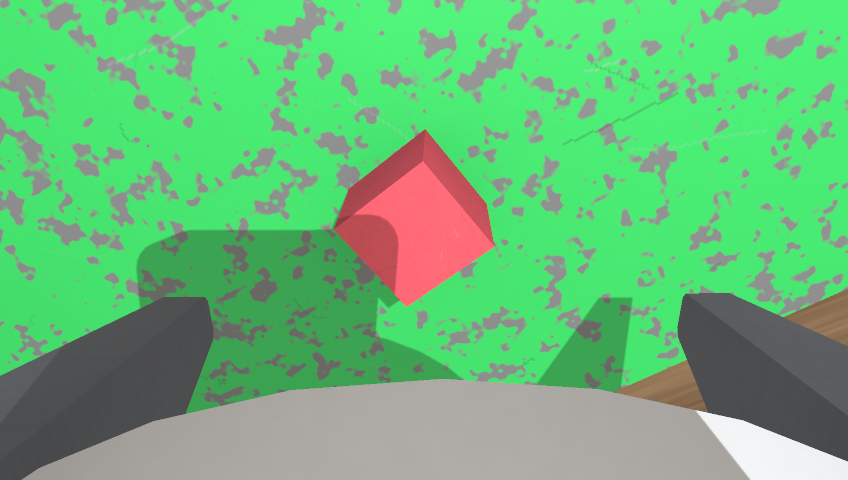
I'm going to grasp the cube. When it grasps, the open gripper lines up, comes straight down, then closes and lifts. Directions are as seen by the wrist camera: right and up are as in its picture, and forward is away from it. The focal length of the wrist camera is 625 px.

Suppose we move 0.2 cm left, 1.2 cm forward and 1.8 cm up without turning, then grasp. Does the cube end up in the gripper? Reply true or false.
true

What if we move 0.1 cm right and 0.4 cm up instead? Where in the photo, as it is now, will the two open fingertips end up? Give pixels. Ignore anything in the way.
(219, 290) and (688, 286)
